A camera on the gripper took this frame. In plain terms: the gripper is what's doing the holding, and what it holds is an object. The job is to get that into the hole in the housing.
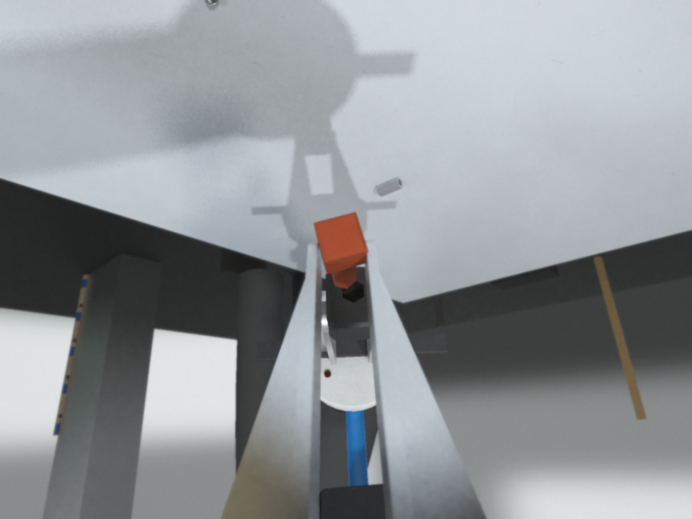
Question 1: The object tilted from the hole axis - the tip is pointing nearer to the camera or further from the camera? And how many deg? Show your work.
If it were straight, the object would be seen about 19° from end-on
It's seen about 20° from end-on
Its rear end leans 20 - 19 = 1° further from the camera, so its tip points nearer to the camera
Answer: nearer, 1 deg
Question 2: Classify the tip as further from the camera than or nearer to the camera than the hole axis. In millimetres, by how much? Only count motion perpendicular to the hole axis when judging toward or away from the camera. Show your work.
Tip at (344, 277), hole at (353, 290)
Gap along the axis ≈ 27.4 mm
Pushed straight in, it lands at (345, 298)
Its miss has a component of 7.5 px nearer to the camera
Scale that way ≈ 2.23 px/mm
Offset = 7.5 / 2.23 = 3.4 mm
Answer: nearer, 3.4 mm
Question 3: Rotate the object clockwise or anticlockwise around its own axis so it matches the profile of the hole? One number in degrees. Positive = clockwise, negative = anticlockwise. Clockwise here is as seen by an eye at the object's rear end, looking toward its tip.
+13
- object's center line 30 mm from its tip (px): (341, 244)
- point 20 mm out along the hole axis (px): (353, 275)
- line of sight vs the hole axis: 17 deg
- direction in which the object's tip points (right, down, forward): [0.03, 0.37, 0.93]
